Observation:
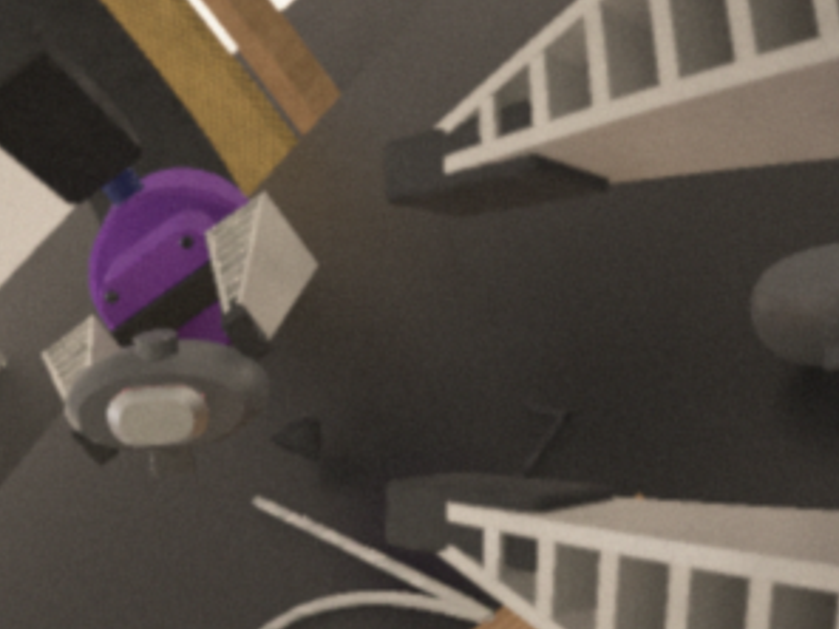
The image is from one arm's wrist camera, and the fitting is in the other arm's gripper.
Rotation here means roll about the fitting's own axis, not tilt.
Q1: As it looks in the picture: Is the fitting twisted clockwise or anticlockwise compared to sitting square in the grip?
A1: Clockwise
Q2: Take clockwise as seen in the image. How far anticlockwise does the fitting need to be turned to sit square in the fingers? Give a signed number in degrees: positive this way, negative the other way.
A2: 31
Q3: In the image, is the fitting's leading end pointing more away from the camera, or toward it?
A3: Toward
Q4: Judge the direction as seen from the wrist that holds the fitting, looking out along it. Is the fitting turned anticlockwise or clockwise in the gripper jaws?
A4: Anticlockwise
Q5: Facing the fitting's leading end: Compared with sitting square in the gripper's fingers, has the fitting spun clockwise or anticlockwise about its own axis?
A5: Clockwise
